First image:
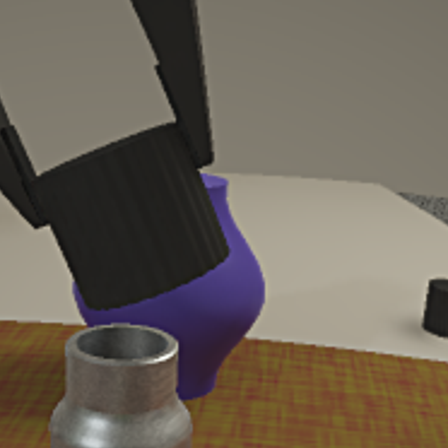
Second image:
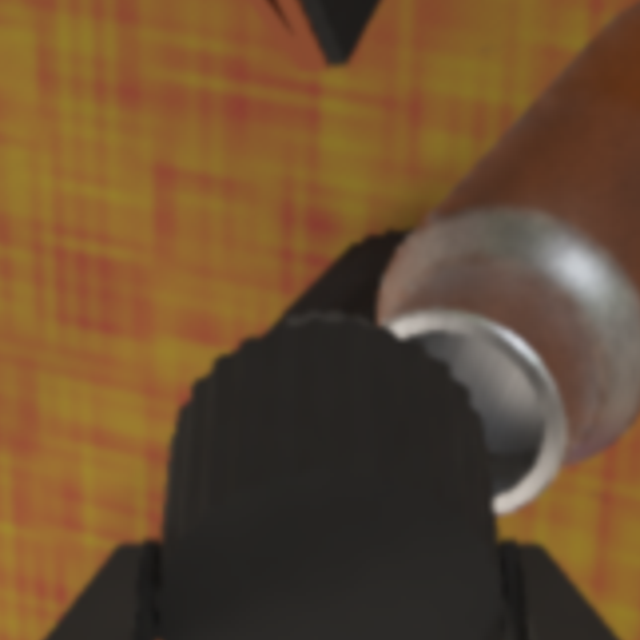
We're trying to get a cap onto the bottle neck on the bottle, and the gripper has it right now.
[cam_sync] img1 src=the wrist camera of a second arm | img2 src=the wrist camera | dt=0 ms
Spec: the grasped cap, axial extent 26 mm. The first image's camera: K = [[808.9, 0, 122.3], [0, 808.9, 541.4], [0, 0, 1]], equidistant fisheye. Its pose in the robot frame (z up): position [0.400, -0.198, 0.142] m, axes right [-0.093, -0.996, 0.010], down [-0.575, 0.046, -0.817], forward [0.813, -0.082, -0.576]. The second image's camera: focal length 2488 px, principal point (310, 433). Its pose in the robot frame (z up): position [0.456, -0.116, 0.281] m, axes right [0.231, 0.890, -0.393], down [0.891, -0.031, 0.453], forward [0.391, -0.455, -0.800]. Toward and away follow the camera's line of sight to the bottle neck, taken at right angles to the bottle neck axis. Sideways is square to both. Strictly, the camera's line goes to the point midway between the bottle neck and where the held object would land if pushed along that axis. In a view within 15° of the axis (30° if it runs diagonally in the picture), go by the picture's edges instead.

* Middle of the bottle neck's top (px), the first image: (121, 342)
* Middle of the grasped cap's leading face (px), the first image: (157, 276)
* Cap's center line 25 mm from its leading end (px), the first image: (106, 155)
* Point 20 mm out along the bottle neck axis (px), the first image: (122, 245)
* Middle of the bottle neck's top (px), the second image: (453, 417)
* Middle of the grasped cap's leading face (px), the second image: (328, 460)
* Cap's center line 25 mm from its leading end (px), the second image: (330, 611)
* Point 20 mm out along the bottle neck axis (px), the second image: (375, 517)
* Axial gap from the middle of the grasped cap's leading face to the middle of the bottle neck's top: 14.5 mm
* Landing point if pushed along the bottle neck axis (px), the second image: (386, 390)
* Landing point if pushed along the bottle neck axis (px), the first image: (155, 347)
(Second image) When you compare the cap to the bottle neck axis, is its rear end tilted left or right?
Right
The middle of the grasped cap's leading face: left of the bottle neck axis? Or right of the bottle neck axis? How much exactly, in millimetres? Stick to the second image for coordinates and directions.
Left, 6.6 mm
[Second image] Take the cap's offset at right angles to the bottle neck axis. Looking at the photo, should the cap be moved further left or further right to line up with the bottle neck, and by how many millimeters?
Further right, 6.6 mm
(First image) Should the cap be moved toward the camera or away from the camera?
away from the camera
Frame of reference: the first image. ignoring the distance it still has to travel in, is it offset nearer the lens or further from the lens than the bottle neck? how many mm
nearer the lens, 2.3 mm
